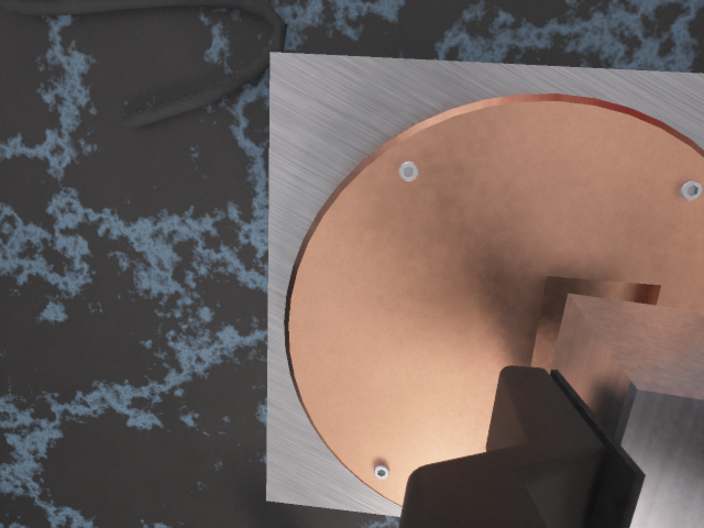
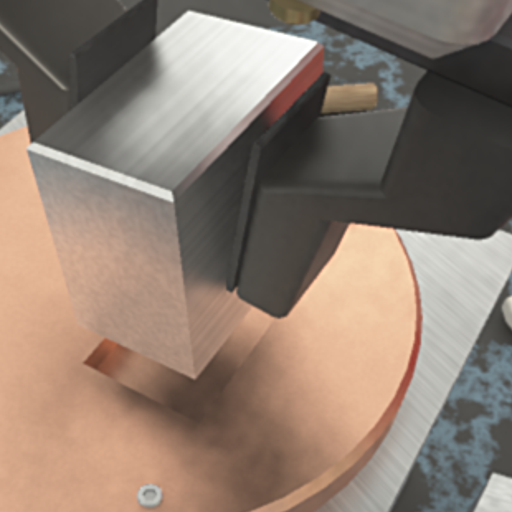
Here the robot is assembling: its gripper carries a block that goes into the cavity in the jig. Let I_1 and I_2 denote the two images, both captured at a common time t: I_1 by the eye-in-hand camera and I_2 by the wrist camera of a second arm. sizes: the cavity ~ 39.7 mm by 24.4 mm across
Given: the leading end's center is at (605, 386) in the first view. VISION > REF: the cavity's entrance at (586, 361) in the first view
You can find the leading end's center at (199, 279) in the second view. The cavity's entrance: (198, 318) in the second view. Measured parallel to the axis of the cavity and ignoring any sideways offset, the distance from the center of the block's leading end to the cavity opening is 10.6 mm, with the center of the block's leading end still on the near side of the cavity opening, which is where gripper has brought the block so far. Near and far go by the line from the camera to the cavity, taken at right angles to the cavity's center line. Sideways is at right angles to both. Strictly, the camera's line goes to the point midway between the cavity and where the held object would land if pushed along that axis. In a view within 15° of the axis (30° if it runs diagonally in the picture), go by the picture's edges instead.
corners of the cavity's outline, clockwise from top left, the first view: (547, 275), (661, 285), (621, 440), (519, 429)
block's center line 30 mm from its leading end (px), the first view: (668, 489)
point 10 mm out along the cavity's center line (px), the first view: (603, 384)
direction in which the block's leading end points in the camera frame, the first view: [0.19, -0.28, 0.94]
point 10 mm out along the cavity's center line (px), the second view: (199, 281)
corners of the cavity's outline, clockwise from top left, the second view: (197, 230), (304, 276), (199, 423), (82, 363)
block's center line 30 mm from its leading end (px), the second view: (184, 128)
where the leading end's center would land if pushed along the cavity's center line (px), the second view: (198, 319)
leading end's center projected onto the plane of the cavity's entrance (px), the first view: (586, 362)

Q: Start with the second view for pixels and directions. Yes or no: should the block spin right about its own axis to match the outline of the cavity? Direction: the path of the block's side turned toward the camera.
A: yes

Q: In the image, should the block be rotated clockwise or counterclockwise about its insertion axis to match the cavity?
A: counterclockwise

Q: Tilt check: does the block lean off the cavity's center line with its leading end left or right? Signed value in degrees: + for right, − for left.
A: 5

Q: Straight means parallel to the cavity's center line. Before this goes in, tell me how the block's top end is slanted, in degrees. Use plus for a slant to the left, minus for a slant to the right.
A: +5°

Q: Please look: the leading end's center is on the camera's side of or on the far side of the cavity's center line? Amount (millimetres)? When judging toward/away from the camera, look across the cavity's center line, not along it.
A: camera's side, 0.2 mm

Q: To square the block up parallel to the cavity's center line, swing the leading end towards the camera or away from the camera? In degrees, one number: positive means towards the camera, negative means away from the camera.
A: -2

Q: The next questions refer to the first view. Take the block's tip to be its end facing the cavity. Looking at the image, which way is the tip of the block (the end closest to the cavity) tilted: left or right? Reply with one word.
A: right

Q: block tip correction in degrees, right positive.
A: -4
